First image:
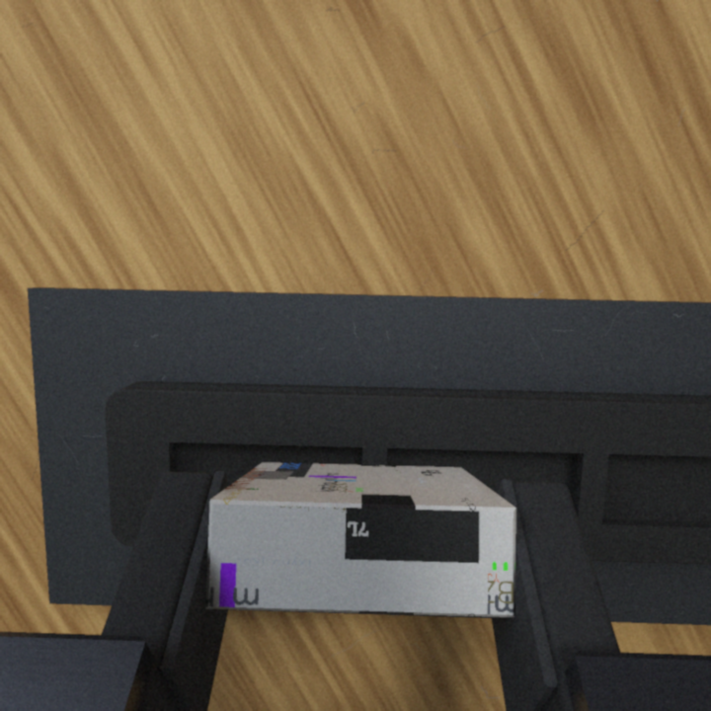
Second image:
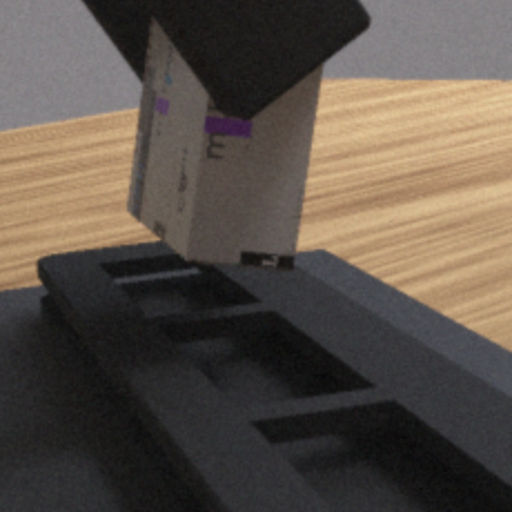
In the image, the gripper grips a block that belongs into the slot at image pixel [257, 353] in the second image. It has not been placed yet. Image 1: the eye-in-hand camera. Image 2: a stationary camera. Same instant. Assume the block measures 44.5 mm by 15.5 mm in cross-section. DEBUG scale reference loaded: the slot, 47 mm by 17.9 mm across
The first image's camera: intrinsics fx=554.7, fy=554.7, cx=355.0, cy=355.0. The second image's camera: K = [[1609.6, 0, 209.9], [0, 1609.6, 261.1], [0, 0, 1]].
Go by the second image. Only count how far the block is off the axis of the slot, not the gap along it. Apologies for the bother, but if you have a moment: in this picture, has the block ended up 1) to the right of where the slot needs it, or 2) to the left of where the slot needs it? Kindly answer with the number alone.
2

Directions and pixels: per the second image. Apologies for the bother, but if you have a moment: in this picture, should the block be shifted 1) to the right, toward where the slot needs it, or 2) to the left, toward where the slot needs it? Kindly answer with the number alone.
1

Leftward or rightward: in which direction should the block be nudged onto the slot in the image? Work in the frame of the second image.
Rightward

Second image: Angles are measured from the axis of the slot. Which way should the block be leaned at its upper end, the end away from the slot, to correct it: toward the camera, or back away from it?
Toward the camera

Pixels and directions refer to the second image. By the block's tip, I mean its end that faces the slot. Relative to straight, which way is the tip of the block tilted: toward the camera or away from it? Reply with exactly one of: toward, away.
toward

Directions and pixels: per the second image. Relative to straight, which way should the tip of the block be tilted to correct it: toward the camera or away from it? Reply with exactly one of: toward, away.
away

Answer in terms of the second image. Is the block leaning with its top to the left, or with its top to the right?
Top to the right

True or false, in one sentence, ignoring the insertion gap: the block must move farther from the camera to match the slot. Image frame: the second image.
False, it must not move farther from the camera.
